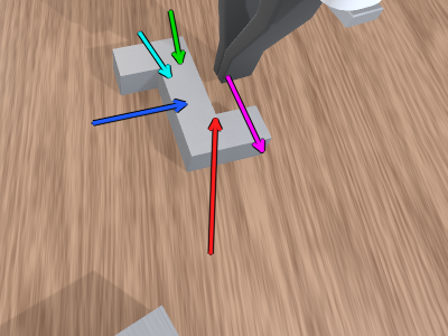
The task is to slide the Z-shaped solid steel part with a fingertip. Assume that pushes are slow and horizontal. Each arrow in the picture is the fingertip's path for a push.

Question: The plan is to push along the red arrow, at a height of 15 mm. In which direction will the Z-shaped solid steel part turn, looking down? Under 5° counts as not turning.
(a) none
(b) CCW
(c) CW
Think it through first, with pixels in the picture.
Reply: The push goes from (210, 252) to (215, 120).
In the picture, it goes mostly up.
The center of mass is at (184, 100). Projected to the push's height, it's at (185, 95).
The push's line passes right of the center of mass.
Pushing up, right of the center of mass, turns it counterclockwise.
Answer: b
